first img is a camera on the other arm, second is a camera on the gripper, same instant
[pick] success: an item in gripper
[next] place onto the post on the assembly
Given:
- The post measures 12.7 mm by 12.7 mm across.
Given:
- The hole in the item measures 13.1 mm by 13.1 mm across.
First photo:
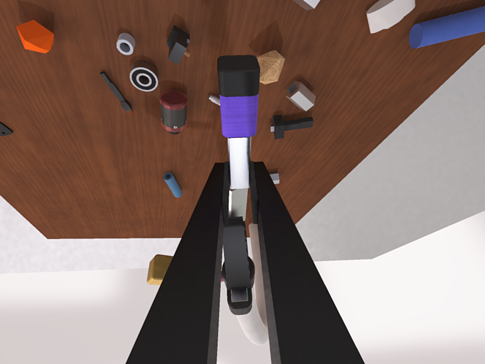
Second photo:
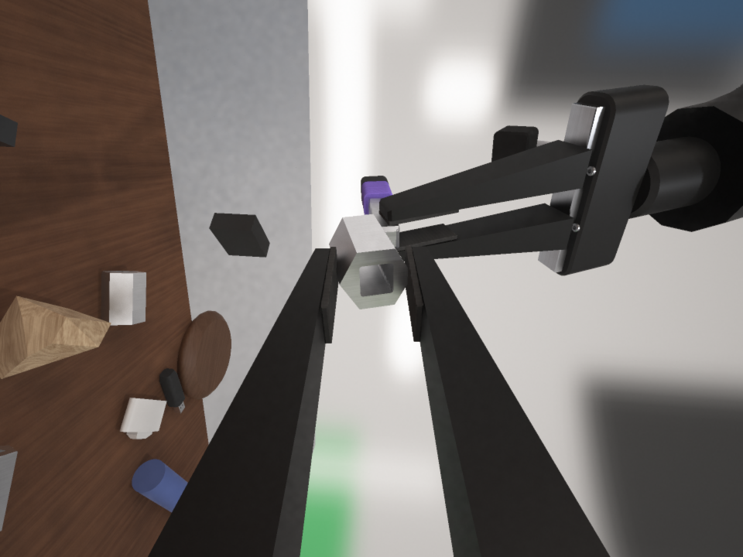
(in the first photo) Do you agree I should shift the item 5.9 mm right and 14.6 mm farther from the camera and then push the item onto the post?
No. That move goes the wrong way. Swing the item's back end 3 deg right and 7 deg farther from the camera, pivoting on its leading end. Move the item 5.9 mm right and 14.6 mm closer to the camera. Then guide it straight on.
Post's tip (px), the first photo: (239, 183)
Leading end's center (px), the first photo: (230, 178)
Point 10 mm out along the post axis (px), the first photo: (239, 193)
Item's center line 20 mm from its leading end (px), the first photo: (230, 198)
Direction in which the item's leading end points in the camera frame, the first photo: [0.05, -0.77, -0.63]
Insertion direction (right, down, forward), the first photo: [0.00, -0.68, -0.73]
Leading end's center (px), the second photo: (358, 240)
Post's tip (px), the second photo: (387, 239)
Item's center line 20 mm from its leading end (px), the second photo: (367, 258)
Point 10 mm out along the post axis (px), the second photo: (390, 249)
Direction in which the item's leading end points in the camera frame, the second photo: [-0.20, -0.48, 0.85]
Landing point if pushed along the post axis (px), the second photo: (357, 231)
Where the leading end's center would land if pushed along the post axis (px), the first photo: (230, 168)
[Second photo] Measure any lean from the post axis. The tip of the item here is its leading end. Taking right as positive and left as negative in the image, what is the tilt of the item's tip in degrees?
-8°
